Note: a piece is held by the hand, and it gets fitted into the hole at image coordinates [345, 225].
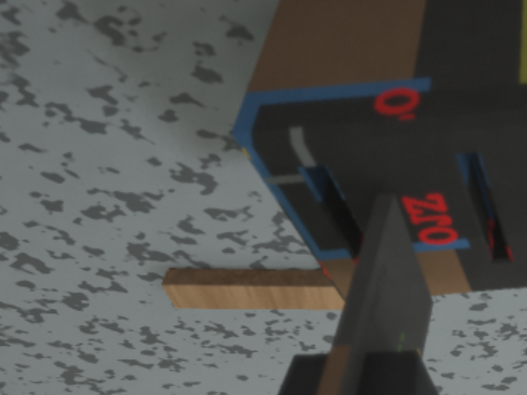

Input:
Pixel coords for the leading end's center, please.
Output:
(408, 251)

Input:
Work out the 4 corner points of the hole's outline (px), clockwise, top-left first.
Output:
(302, 169), (323, 167), (382, 271), (364, 273)

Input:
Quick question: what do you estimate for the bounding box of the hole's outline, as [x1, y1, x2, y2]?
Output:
[302, 167, 382, 273]

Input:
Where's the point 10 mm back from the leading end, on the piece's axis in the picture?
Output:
(392, 315)

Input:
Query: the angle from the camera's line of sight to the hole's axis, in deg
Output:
57°

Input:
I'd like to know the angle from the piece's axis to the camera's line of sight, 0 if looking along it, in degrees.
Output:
54°

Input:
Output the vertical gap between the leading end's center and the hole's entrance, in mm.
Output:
2.5 mm

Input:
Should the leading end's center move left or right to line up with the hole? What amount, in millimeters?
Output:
Left, 8.5 mm

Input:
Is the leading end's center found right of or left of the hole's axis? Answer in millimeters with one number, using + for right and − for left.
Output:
+8.5

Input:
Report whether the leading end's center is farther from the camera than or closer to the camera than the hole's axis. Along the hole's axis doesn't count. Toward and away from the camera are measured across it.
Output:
Farther

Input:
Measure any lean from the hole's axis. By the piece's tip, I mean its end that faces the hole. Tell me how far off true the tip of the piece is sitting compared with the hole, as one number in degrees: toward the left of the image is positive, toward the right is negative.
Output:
-5°

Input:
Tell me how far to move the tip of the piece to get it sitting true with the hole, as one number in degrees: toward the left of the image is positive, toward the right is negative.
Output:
5°

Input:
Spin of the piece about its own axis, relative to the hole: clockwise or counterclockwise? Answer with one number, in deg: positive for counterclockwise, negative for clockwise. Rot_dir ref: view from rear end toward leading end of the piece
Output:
-1

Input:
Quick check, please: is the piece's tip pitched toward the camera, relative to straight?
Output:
No

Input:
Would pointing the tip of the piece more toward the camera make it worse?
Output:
No
